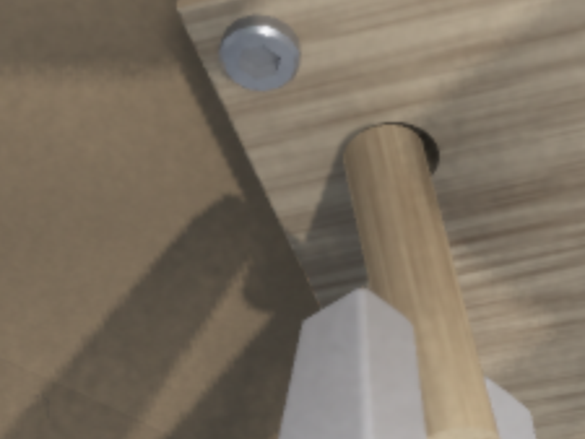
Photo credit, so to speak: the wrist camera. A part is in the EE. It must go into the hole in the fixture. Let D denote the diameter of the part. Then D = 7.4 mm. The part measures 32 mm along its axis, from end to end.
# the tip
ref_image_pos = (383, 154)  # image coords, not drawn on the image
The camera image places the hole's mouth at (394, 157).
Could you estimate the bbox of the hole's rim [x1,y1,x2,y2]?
[348, 122, 439, 190]

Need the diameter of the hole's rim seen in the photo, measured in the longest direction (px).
91 px

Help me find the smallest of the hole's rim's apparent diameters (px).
69 px

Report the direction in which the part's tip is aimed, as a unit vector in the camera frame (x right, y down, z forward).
[-0.19, -0.78, 0.60]

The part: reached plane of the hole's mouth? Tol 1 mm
yes

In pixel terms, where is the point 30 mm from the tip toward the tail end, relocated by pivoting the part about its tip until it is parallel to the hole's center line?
(381, 412)

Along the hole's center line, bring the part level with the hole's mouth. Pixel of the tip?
(383, 147)

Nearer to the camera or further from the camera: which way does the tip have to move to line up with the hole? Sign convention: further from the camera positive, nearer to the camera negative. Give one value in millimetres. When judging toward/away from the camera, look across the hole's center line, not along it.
1

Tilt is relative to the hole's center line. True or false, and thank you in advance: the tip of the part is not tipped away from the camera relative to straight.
True

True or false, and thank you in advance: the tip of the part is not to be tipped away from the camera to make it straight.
False

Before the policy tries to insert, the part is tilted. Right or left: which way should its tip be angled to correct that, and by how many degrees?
Right, 10 degrees

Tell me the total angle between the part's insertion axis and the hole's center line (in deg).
11°
